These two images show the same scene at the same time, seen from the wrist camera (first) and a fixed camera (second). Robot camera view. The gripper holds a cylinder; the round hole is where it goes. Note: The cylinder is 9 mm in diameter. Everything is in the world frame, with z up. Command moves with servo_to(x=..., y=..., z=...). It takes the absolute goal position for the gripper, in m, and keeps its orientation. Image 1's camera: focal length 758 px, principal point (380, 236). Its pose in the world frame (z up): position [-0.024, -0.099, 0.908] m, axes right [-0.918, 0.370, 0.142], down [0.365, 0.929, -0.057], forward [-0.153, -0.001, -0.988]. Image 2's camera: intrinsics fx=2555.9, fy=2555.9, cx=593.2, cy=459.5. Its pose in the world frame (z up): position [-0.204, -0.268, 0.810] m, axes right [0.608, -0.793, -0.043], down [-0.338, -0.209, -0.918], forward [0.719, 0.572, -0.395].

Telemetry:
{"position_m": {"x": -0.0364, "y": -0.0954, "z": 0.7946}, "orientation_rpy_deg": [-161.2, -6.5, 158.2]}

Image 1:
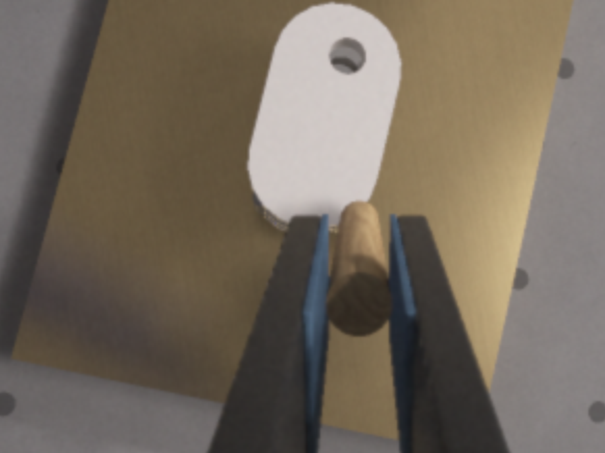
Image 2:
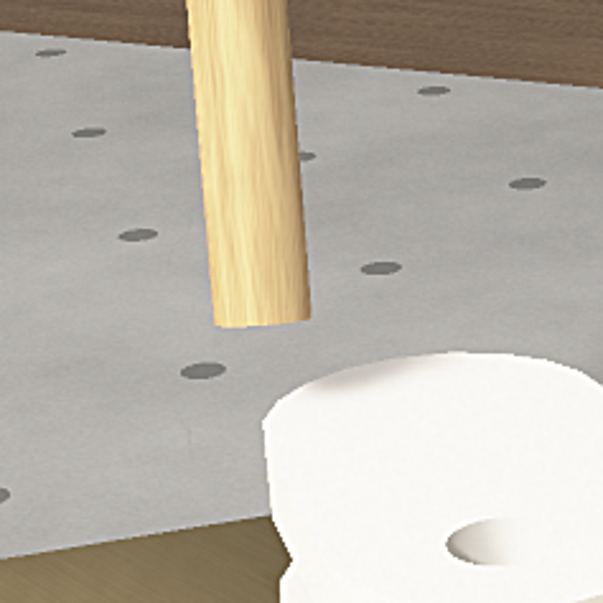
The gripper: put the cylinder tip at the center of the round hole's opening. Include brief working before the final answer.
Now at {"x": -0.0364, "y": -0.0954, "z": 0.7946}
Move by {"x": -0.0136, "y": -0.0393, "z": -0.0073}
x: -0.0364 - 0.0136 = -0.0500
y: -0.0954 - 0.0393 = -0.1347
z: 0.7946 - 0.0073 = 0.7873
Answer: servo_to(x=-0.0500, y=-0.1347, z=0.7873)
